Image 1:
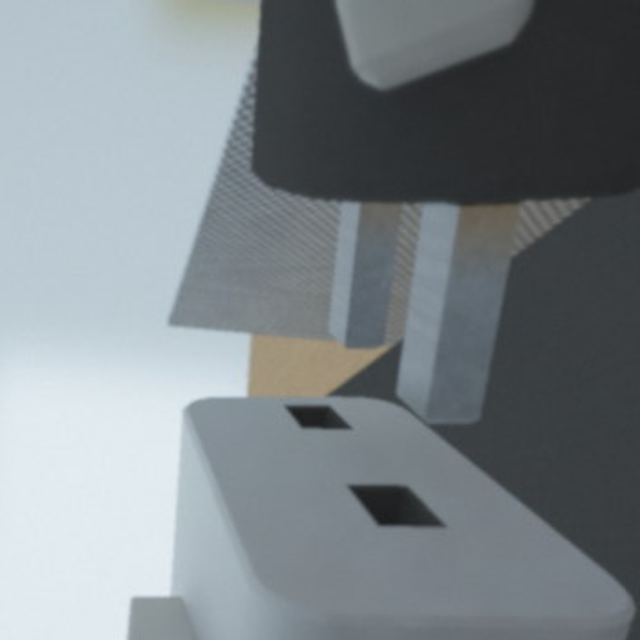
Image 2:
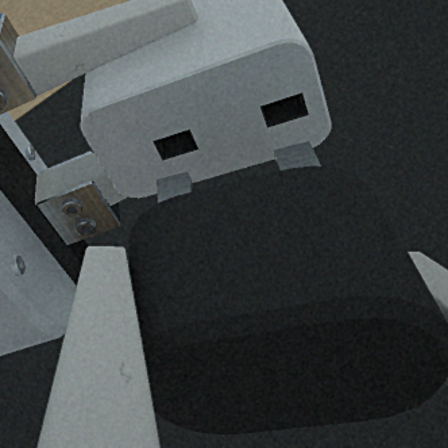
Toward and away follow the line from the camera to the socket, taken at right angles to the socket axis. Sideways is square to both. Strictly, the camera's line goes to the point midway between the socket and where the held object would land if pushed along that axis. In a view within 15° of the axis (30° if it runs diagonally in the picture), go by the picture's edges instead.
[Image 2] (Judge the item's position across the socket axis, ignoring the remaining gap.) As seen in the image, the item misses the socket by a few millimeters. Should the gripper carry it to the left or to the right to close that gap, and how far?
To the right, 1.2 mm
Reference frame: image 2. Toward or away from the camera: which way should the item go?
Toward the camera
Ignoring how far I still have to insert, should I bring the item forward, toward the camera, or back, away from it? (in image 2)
I should bring it forward.
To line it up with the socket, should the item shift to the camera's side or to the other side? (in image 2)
the camera's side
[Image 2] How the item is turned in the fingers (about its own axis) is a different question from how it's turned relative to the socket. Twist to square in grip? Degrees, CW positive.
+23.4°
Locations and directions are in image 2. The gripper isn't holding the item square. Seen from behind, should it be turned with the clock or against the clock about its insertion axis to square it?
It should be turned with the clock.
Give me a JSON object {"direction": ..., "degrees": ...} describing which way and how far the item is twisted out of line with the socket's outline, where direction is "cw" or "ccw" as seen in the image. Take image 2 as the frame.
{"direction": "cw", "degrees": 3.4}
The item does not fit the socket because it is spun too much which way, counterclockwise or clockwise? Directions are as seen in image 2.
clockwise
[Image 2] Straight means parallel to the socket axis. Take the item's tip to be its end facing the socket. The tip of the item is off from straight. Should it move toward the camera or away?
toward
